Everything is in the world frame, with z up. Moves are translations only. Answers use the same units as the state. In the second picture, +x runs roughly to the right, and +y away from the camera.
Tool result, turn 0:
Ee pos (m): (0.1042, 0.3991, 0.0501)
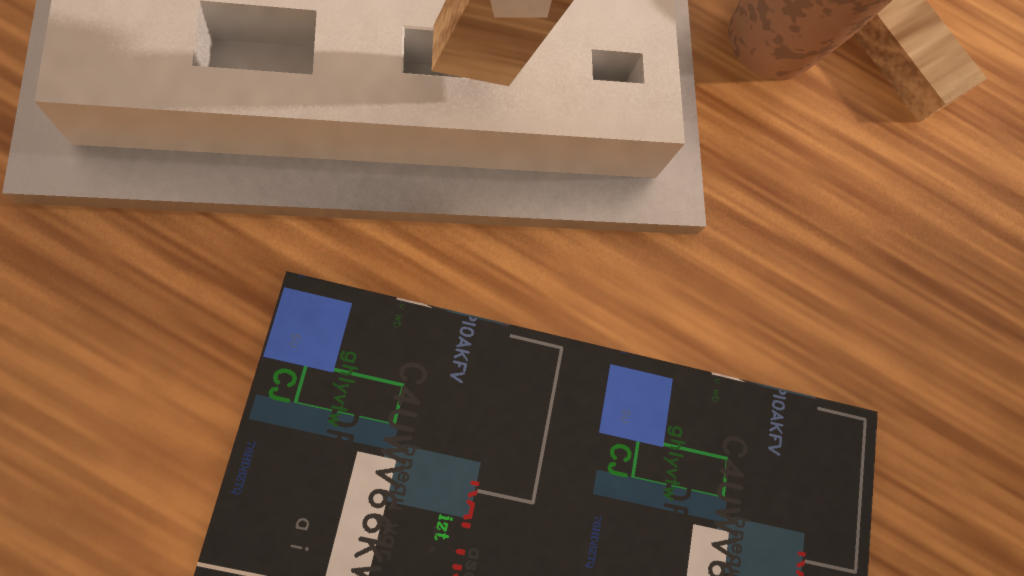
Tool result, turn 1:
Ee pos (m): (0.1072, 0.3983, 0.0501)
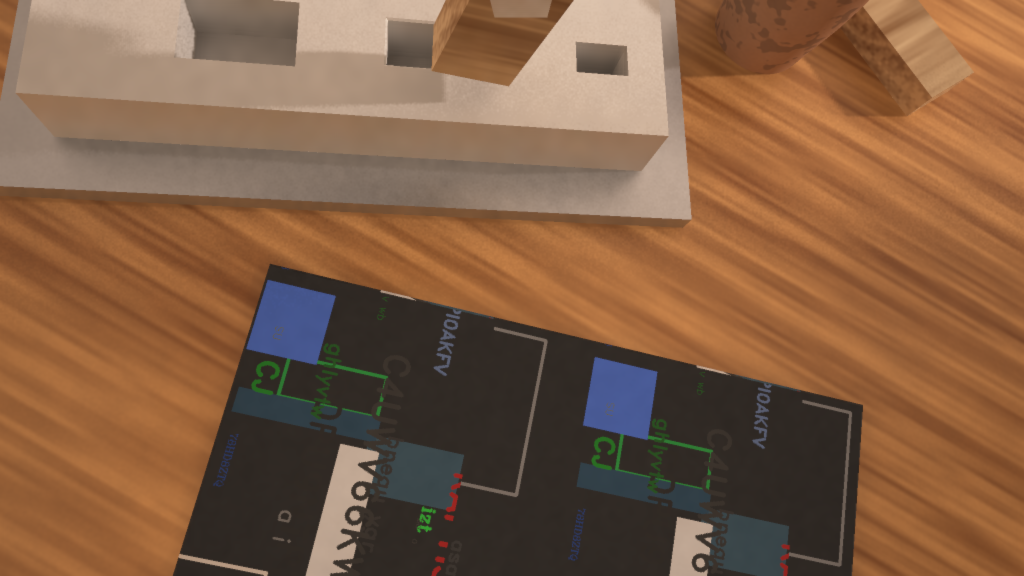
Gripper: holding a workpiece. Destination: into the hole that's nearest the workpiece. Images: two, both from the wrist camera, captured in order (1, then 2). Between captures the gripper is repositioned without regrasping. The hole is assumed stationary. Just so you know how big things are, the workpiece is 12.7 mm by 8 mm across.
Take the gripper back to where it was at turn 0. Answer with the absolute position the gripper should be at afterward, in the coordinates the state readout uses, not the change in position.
(0.1042, 0.3991, 0.0501)

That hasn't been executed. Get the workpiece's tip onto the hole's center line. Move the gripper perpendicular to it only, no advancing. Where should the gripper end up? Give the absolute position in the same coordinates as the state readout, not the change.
(0.0997, 0.4029, 0.0501)

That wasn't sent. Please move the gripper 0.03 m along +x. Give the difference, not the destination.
(0.0300, 0.0000, 0.0000)
